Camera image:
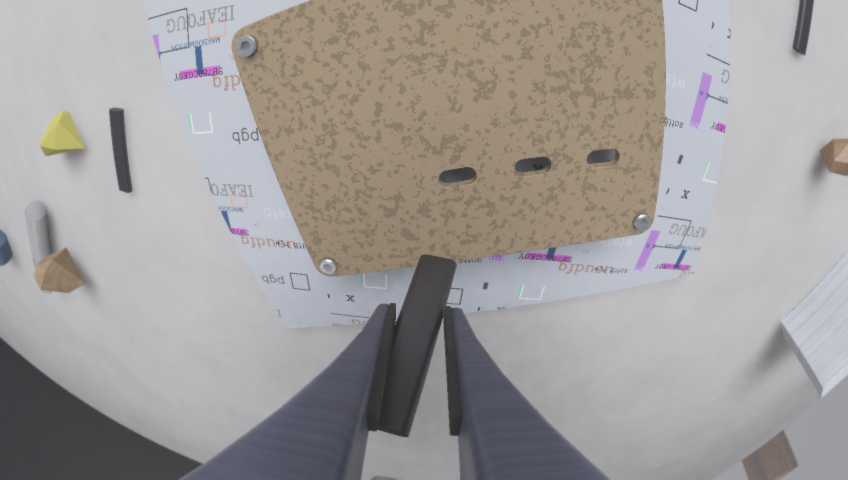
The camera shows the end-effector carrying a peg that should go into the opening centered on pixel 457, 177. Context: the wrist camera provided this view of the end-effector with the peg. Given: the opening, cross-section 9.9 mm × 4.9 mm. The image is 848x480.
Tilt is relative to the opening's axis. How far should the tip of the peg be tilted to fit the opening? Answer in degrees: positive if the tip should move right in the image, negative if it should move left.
-12°
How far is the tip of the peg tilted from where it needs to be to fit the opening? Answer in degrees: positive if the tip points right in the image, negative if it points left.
+12°
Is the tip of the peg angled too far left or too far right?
Too far right
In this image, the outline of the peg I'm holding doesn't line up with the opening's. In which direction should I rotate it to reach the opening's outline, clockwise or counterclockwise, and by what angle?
Counterclockwise, 14°.
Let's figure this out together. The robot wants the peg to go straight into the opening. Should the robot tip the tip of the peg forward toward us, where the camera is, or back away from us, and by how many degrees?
Back away from us, 9 degrees.
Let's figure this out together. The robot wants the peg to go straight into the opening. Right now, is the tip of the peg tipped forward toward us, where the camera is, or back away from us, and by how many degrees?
Forward toward us, 9 degrees.
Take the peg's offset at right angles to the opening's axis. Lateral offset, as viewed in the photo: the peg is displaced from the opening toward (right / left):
Left
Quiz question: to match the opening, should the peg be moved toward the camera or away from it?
Toward it
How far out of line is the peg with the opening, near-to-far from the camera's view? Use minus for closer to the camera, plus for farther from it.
+11 mm
